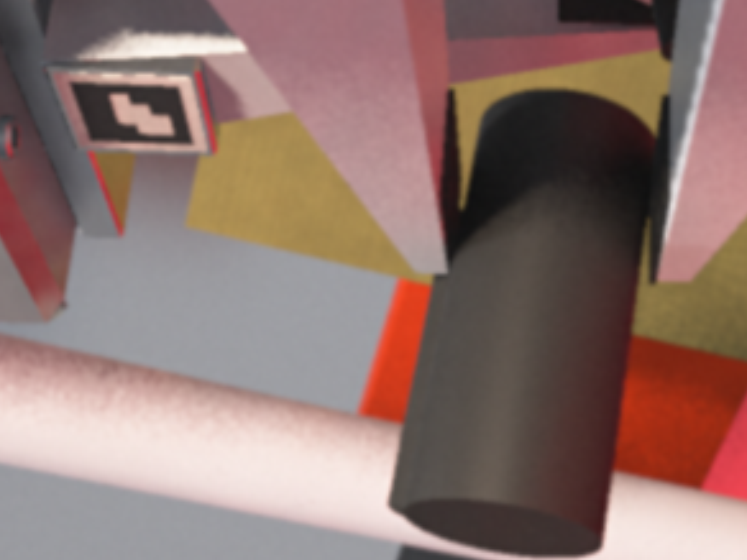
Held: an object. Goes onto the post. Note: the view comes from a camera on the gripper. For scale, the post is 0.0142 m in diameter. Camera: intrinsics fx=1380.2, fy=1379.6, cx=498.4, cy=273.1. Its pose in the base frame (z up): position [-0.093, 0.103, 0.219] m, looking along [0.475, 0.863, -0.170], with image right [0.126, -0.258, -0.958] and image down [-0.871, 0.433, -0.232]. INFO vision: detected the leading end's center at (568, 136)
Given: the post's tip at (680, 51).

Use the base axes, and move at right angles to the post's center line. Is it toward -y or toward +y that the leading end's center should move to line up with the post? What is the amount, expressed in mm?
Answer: 3.4 mm -y
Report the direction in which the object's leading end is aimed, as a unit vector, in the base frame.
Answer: [1.00, -0.07, -0.02]
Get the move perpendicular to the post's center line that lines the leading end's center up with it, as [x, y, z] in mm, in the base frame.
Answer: [0.9, -3.4, -11.1]
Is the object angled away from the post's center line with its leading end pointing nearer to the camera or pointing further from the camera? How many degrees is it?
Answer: 1.9° nearer
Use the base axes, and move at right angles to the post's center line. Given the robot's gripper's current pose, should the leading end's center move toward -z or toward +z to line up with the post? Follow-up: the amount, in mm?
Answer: 11.1 mm -z
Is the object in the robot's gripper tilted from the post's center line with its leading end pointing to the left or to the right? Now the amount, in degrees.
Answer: 6.9° right
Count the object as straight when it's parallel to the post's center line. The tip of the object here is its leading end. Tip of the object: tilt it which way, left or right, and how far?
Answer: 6.9° to the left
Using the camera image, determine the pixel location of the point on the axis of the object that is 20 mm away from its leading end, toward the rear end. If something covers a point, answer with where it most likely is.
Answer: (538, 312)
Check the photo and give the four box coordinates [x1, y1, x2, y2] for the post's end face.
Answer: [660, 39, 700, 63]
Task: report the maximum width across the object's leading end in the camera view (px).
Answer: 178
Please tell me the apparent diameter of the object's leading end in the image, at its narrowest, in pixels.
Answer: 91
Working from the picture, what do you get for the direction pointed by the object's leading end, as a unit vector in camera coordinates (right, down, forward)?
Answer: [0.16, -0.90, 0.42]
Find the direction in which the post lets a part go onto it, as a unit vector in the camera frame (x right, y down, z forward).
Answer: [0.05, -0.89, 0.46]
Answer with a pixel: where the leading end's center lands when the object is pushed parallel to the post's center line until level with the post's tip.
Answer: (570, 50)
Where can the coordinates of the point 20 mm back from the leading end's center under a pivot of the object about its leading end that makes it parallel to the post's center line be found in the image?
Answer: (563, 310)
